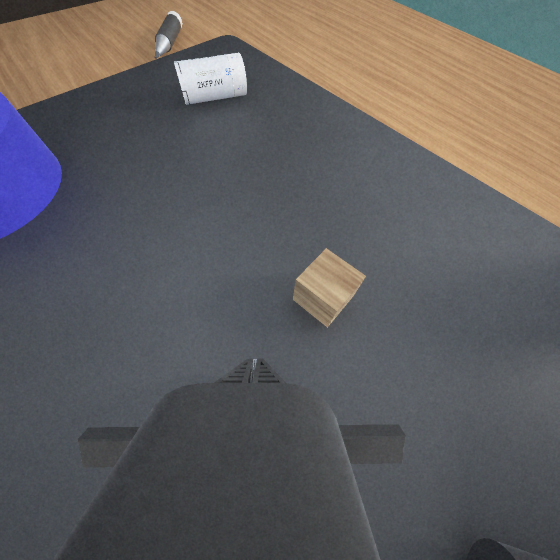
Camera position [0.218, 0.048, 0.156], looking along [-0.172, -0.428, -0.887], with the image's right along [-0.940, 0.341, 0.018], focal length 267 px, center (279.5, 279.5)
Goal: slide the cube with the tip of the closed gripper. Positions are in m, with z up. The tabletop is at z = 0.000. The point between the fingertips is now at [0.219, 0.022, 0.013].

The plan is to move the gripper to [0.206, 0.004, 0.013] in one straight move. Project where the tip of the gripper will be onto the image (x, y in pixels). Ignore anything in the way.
[268, 327]

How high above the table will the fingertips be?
0.013 m

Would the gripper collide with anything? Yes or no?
No
